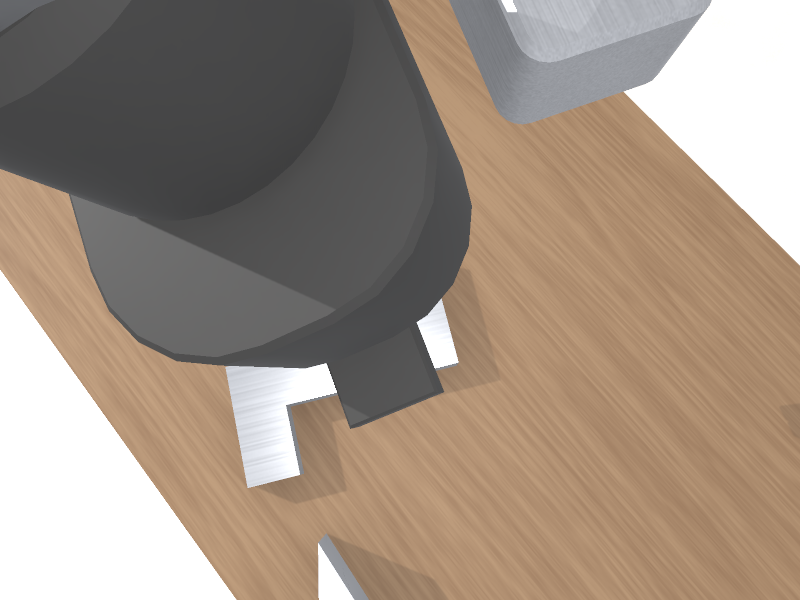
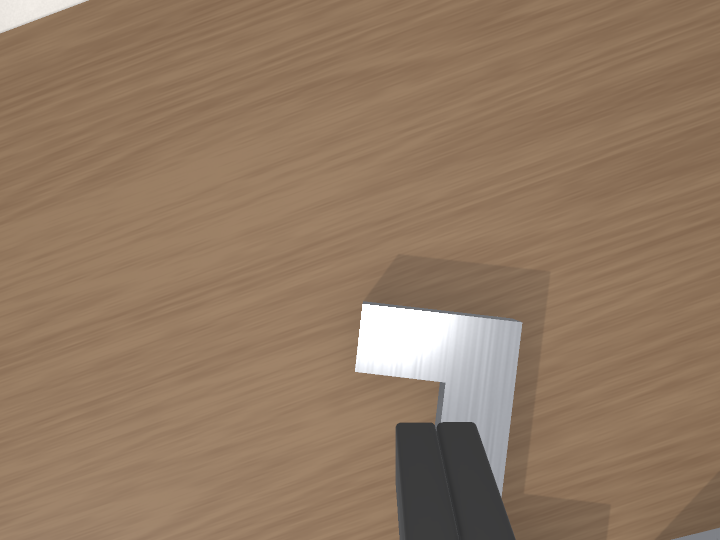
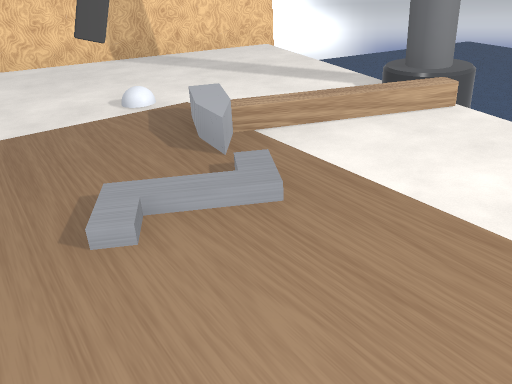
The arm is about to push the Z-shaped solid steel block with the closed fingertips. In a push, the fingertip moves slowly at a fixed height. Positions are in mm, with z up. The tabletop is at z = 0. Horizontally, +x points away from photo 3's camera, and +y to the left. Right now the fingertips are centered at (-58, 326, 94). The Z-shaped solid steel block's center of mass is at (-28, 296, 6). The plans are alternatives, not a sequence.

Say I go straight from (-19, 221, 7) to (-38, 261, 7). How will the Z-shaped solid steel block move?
It slides, and turns clockwise by about 10° (seen from above).

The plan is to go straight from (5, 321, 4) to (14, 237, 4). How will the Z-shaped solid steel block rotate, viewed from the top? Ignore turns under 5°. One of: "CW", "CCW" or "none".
CW

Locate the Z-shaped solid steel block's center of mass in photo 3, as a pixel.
(192, 192)
